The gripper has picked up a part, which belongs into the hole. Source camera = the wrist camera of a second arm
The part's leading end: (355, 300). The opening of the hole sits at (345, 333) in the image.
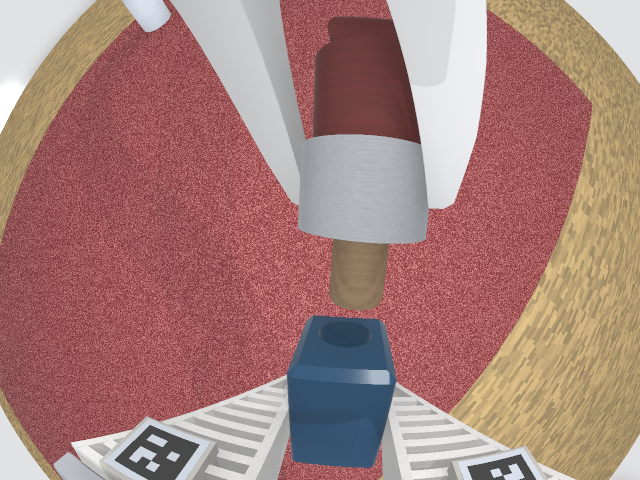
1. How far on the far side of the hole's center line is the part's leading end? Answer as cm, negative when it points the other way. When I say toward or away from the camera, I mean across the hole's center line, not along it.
0.05
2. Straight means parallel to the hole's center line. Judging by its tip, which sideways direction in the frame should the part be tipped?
Right
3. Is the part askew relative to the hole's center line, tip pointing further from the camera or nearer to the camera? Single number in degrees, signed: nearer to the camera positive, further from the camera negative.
-1
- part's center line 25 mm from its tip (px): (364, 203)
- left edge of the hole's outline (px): (318, 331)
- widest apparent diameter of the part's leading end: 47 px
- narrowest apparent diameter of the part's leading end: 18 px
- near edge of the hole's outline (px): (343, 347)
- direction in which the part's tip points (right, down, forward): [-0.06, 0.98, 0.21]
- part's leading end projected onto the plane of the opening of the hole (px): (352, 332)
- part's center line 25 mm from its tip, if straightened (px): (360, 203)
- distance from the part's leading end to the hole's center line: 0.21 cm
